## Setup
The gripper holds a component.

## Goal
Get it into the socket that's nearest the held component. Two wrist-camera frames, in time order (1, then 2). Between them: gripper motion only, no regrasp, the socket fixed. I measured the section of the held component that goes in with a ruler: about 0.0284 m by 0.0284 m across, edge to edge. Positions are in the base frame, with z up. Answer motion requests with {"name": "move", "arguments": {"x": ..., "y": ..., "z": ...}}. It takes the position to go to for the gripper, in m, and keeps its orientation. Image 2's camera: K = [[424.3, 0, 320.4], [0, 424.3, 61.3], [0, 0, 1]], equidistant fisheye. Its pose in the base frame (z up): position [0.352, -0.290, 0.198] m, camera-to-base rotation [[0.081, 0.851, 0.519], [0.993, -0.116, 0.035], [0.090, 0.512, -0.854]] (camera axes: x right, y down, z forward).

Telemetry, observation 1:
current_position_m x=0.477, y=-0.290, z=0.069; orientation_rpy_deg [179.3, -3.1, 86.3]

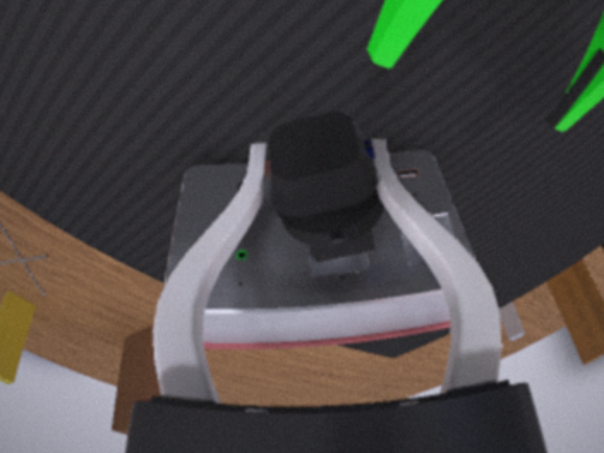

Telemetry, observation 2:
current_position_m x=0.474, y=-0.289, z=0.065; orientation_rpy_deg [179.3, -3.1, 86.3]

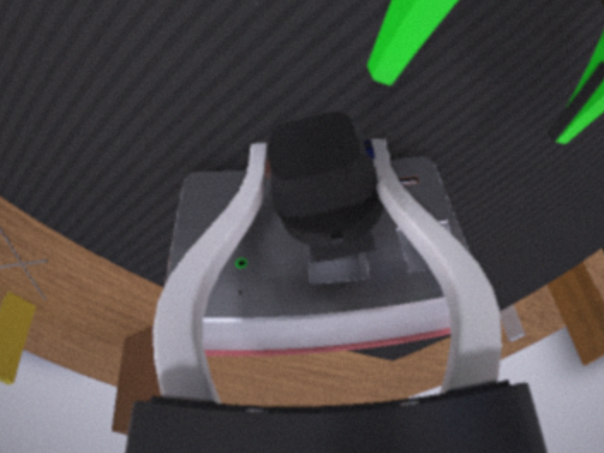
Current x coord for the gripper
0.474

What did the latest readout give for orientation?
[179.3, -3.1, 86.3]

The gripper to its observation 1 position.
{"name": "move", "arguments": {"x": 0.477, "y": -0.290, "z": 0.069}}
